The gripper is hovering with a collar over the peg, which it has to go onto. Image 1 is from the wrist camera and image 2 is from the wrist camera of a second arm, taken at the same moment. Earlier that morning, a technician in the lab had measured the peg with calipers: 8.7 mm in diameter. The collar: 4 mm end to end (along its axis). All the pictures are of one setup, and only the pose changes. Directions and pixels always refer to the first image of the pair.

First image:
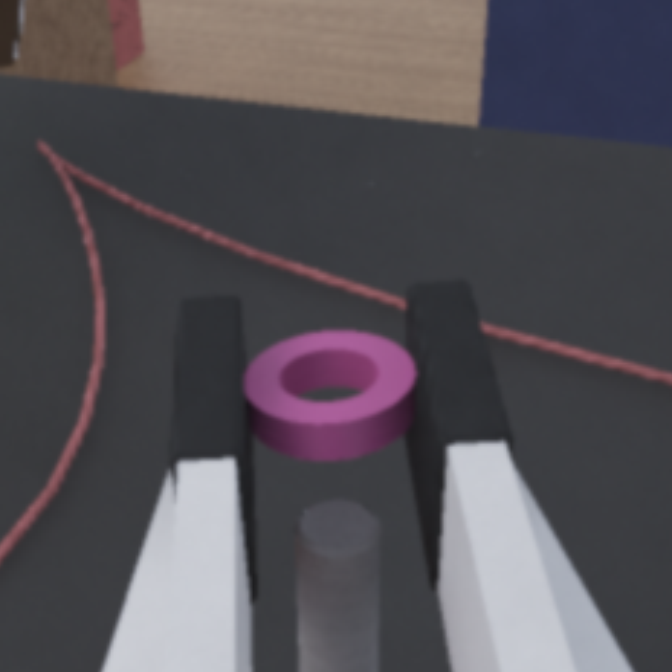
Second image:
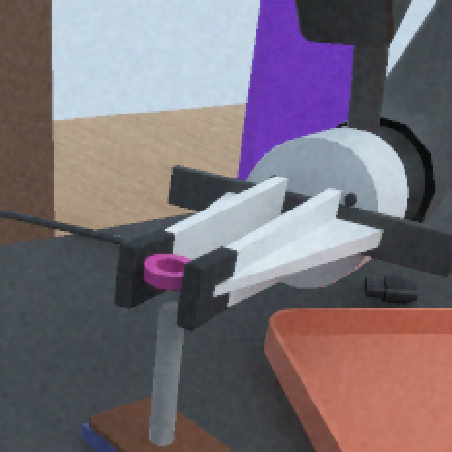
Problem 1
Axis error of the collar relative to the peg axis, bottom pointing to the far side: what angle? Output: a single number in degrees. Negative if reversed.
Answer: -1
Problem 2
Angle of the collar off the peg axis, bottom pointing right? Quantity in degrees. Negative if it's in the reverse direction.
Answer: 3
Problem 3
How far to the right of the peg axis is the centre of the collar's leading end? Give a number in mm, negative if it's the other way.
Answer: -0.5
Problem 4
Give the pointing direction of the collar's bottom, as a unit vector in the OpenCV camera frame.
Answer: [0.10, 0.79, 0.60]

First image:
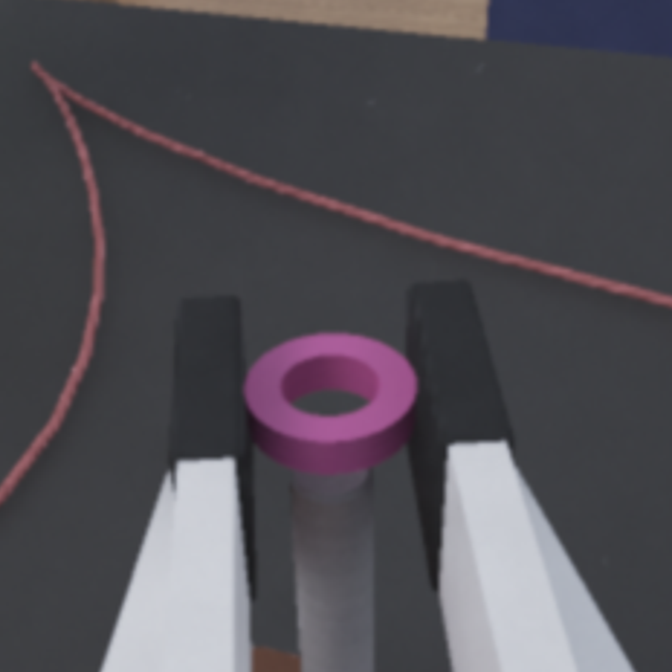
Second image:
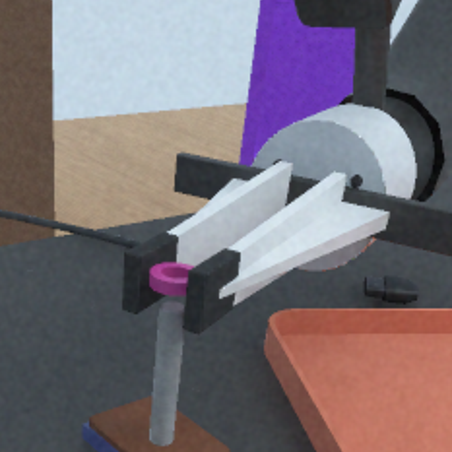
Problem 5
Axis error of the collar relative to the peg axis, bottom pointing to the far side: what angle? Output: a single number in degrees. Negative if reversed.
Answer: 0
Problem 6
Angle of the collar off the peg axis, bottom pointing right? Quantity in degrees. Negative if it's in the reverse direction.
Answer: 0
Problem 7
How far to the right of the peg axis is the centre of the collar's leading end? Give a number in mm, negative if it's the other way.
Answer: 0.1
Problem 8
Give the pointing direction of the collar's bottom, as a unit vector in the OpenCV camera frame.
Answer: [0.06, 0.73, 0.68]

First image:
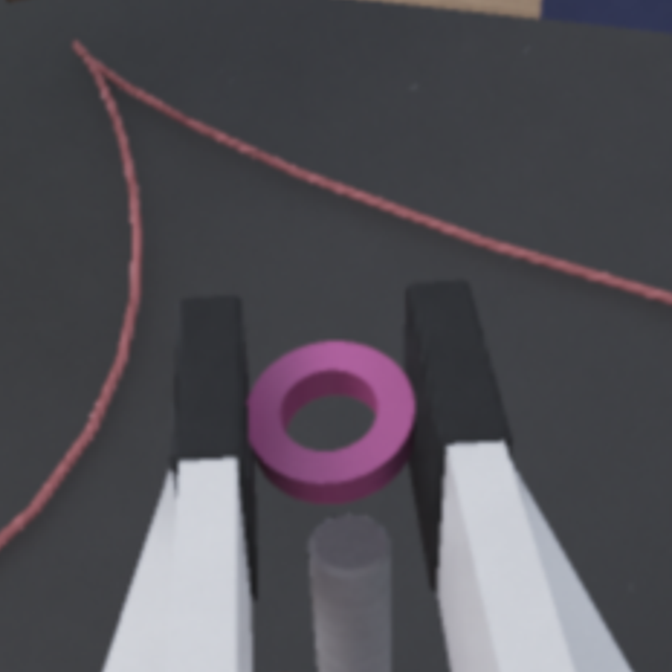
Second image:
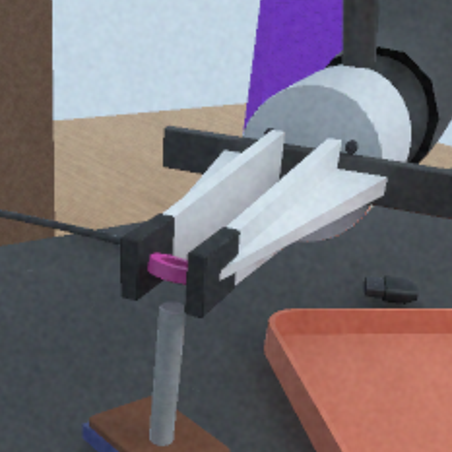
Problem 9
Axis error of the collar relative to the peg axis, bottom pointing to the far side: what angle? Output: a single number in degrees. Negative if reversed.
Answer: 13
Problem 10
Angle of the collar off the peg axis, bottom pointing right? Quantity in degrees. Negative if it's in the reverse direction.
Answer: 5
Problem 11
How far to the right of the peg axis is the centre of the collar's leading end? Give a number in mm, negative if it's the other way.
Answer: -1.1
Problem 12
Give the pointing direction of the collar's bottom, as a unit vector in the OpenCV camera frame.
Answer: [0.16, 0.51, 0.85]
